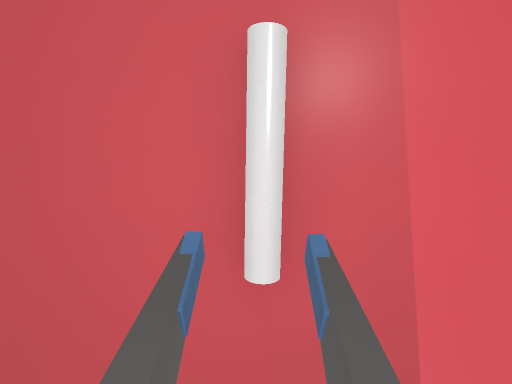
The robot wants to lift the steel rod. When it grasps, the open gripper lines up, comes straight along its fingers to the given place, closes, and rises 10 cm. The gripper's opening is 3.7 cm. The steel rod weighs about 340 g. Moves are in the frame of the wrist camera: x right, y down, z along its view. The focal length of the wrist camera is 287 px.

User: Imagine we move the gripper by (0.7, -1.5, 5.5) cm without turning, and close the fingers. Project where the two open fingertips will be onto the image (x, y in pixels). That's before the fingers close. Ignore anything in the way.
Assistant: (235, 199) and (301, 201)

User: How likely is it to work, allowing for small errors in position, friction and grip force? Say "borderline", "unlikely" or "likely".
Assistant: likely

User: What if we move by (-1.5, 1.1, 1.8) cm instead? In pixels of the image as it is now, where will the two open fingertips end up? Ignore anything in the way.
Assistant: (176, 262) and (263, 264)

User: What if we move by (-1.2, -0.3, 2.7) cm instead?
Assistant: (188, 227) and (269, 228)

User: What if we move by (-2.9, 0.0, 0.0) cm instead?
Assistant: (123, 244) and (225, 246)
